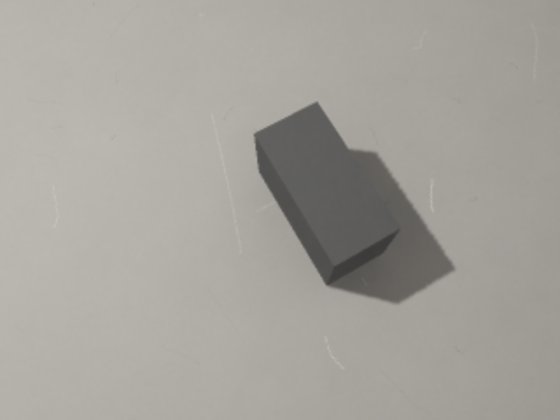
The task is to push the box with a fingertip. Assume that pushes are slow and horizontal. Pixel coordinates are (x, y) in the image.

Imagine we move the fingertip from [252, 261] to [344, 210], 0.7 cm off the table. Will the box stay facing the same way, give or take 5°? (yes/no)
no
